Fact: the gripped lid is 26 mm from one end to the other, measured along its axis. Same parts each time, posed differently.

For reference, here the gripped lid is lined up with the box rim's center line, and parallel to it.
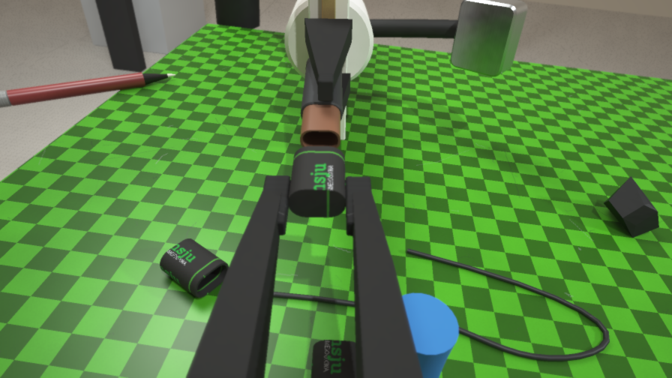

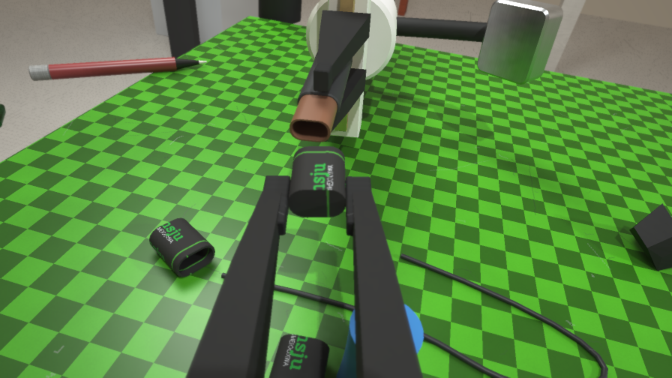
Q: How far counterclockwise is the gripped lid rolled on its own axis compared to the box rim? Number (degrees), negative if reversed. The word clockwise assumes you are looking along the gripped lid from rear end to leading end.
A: 2
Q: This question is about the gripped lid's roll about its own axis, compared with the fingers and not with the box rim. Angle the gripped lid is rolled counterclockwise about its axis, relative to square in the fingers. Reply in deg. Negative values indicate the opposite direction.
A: 1
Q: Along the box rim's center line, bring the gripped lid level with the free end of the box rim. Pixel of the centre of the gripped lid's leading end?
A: (324, 142)

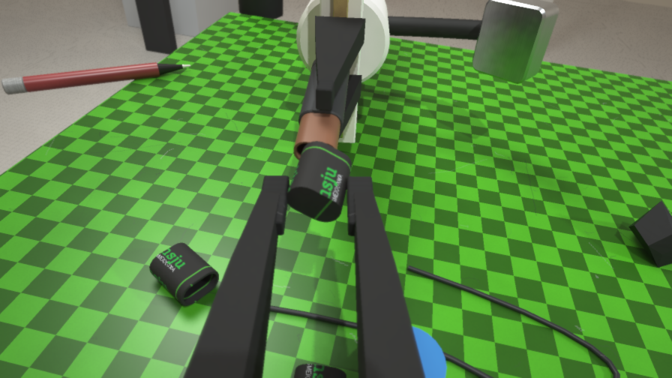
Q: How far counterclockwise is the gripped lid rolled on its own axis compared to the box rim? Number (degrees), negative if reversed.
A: -29
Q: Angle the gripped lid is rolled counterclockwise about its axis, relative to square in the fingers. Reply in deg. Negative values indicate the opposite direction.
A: -28
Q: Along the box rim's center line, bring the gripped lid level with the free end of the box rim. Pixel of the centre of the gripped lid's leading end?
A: (327, 156)

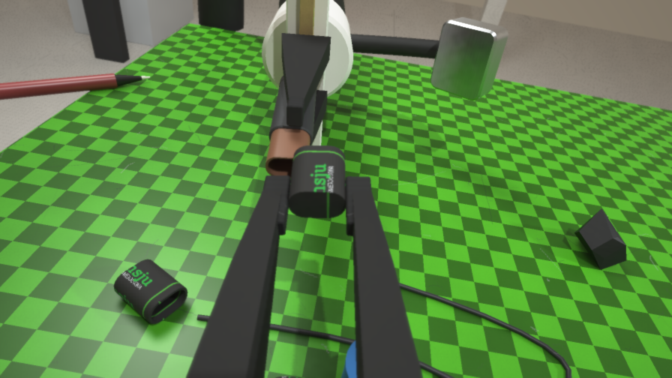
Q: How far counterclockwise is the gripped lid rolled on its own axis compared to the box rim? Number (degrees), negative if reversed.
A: 3
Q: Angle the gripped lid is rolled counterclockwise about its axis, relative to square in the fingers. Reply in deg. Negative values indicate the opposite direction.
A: 0
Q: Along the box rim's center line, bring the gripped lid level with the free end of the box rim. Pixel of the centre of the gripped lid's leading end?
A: (319, 157)

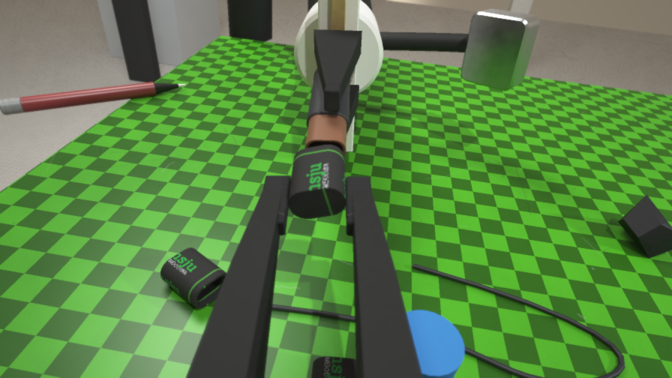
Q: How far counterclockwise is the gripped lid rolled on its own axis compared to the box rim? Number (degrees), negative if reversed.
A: 13
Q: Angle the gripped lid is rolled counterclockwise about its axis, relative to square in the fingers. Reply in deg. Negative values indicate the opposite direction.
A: 13
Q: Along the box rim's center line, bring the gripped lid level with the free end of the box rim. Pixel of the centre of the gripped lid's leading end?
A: (320, 148)

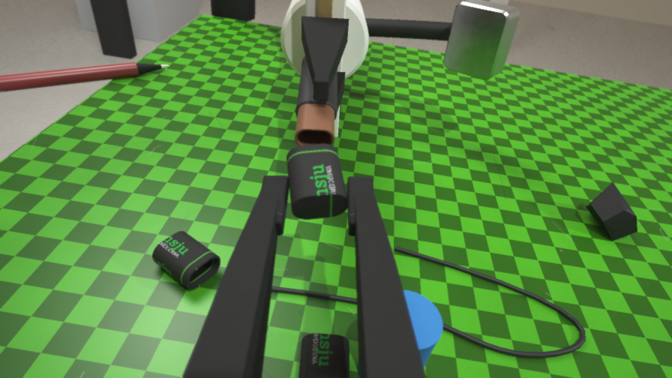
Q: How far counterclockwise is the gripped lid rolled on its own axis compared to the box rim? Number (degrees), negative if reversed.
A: 2
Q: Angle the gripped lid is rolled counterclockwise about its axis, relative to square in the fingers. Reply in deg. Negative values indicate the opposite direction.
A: -1
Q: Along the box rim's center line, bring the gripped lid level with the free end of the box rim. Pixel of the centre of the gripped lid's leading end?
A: (314, 131)

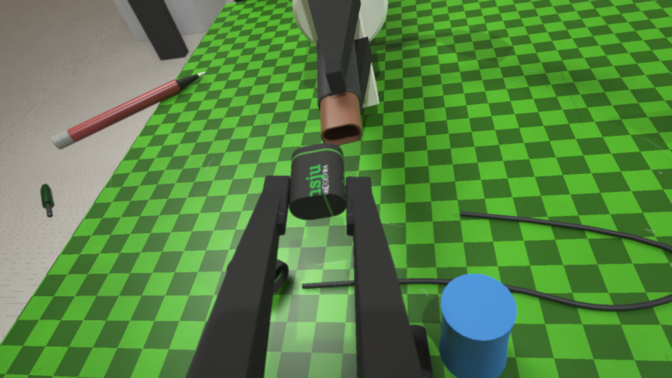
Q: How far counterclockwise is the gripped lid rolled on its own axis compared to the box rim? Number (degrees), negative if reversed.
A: -2
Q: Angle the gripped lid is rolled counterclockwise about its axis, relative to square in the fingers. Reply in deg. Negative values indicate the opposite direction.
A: 14
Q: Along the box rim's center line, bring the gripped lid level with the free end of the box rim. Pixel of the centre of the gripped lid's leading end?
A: (317, 138)

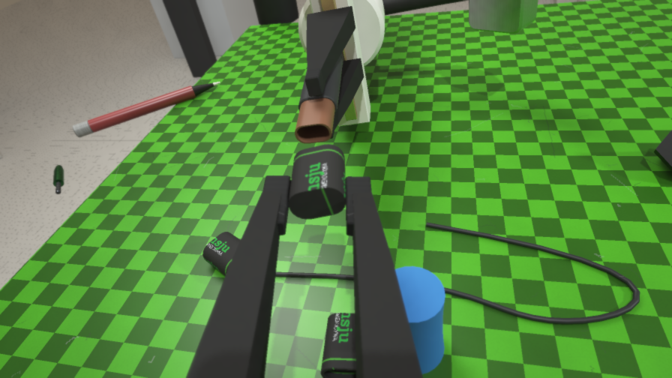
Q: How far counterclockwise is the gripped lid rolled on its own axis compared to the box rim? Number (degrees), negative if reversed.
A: 3
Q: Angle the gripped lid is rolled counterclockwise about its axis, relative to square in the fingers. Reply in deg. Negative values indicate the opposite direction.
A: 16
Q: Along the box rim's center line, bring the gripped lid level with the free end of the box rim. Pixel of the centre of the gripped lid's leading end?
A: (325, 119)
